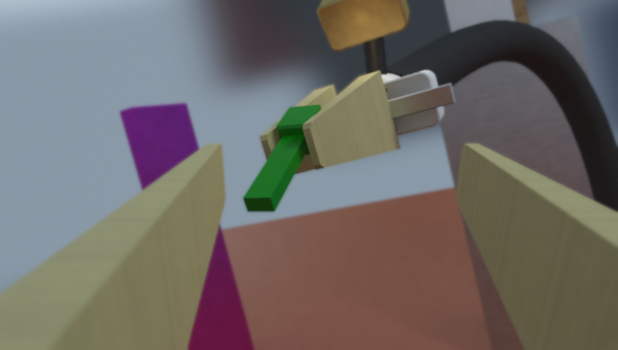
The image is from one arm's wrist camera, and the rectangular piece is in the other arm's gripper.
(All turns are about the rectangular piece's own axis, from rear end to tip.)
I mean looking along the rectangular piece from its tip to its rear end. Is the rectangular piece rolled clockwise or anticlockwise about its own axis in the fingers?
Clockwise
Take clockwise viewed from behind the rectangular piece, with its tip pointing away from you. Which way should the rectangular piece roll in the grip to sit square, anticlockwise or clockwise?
Clockwise
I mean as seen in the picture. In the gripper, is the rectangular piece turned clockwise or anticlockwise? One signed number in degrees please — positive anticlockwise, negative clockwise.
-11
